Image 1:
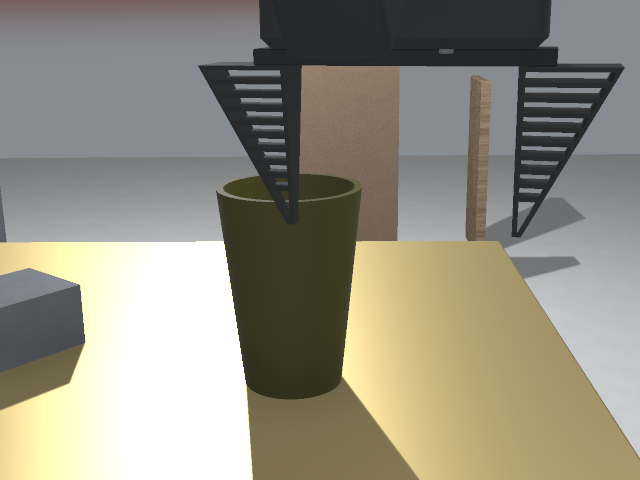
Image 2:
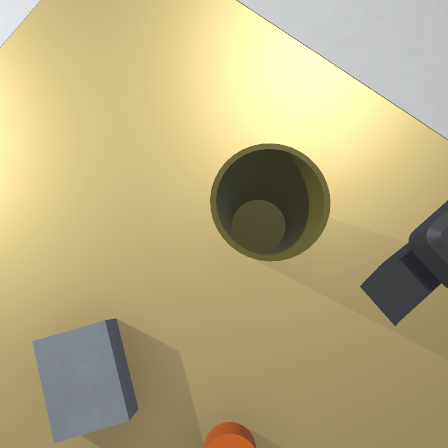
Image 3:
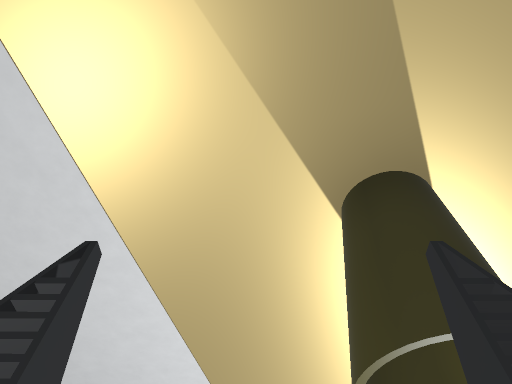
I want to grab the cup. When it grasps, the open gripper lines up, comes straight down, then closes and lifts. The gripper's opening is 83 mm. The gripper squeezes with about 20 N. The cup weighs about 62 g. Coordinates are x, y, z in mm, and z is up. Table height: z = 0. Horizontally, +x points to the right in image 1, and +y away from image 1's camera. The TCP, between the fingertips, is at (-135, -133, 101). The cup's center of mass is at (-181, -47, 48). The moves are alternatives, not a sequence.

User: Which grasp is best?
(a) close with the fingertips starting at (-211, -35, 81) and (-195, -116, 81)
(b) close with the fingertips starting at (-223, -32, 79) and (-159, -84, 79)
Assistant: (b)
